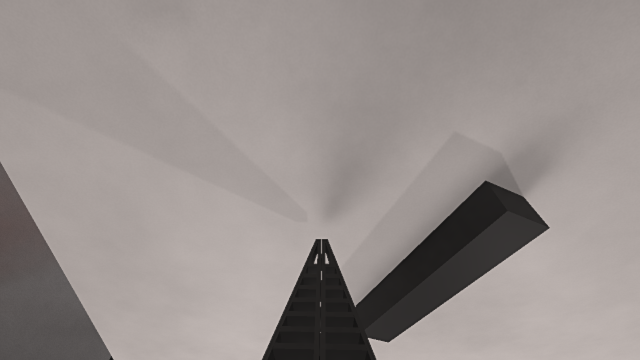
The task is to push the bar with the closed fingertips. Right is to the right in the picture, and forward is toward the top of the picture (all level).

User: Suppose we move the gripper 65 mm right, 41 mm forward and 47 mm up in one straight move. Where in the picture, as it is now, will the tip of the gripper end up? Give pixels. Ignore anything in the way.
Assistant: [530, 282]

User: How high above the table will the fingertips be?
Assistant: 57 mm

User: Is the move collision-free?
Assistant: Yes.
